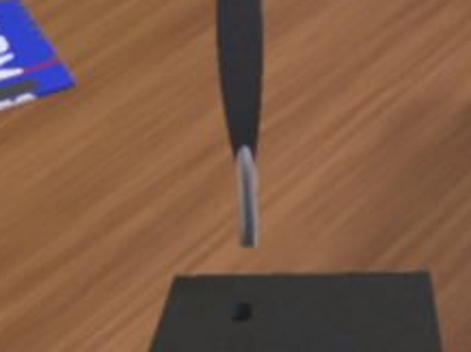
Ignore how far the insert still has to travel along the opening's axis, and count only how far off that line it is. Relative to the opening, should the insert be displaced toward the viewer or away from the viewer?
Toward the viewer

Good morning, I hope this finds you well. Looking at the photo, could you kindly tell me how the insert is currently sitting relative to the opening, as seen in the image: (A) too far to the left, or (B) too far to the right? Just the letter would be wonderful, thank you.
B
